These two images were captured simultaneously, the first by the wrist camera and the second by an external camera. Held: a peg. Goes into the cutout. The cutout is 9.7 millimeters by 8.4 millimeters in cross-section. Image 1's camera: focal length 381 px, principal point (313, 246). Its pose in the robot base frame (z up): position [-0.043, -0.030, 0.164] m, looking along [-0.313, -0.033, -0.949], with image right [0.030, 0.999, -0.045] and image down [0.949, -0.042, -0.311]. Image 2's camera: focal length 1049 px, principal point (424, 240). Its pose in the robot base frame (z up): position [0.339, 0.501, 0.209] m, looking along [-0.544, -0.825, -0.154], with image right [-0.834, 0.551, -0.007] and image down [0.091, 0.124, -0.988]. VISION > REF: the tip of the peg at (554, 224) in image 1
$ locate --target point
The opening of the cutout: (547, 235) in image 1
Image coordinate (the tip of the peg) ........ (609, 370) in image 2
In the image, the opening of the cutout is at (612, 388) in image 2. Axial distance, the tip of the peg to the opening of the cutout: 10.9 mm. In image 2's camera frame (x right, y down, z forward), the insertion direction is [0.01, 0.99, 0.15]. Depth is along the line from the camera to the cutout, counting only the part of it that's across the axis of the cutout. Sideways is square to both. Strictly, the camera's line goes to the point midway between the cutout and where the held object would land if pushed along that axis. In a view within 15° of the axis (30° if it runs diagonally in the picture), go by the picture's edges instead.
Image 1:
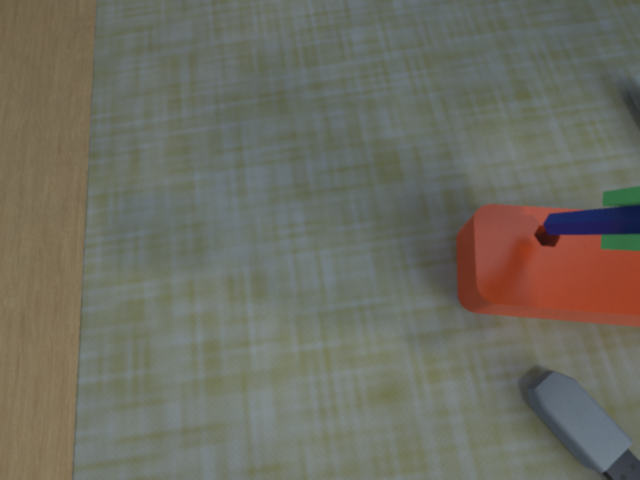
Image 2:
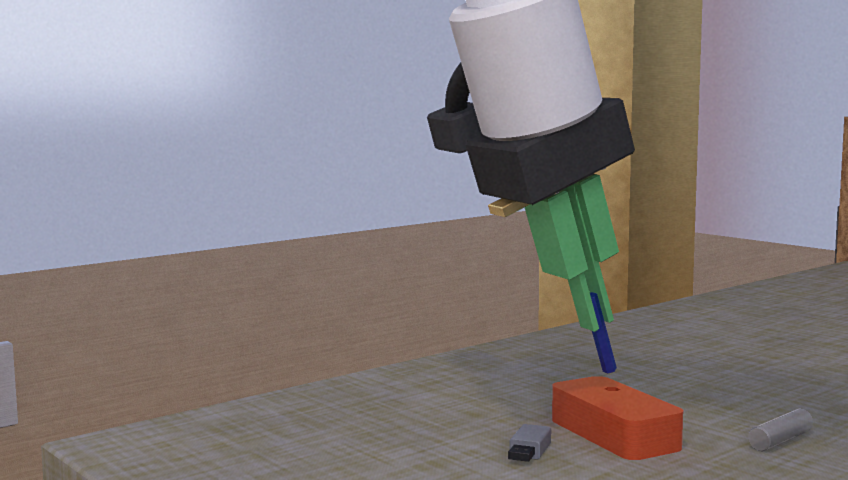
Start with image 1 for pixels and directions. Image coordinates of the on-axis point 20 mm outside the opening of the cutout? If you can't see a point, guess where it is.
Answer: (579, 215)
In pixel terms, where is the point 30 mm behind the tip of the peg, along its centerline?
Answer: (619, 221)
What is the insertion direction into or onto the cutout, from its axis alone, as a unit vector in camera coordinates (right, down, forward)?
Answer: [0.04, 0.31, 0.95]
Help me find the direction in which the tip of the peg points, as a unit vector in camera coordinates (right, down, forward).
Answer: [0.03, -0.03, 1.00]
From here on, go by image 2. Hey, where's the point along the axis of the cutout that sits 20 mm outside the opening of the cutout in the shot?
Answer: (612, 356)
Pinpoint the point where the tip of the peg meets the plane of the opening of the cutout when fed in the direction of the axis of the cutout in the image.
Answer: (609, 387)
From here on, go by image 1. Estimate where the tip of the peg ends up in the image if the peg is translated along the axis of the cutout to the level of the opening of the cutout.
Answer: (539, 234)
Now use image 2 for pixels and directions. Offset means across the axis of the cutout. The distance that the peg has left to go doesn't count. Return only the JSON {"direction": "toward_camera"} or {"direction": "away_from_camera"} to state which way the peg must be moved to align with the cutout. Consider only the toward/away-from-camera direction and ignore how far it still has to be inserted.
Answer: {"direction": "toward_camera"}
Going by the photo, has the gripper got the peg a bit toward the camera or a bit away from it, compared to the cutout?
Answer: A bit away from the camera, 2 mm.
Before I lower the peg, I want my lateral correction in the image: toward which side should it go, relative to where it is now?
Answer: The right.
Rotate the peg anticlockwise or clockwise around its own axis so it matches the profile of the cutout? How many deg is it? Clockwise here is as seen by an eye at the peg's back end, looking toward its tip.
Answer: clockwise, 3 degrees
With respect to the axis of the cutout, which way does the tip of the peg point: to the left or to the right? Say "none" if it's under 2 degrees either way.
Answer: right
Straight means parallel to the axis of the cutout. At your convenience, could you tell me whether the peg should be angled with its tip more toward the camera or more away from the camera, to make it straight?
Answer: Toward
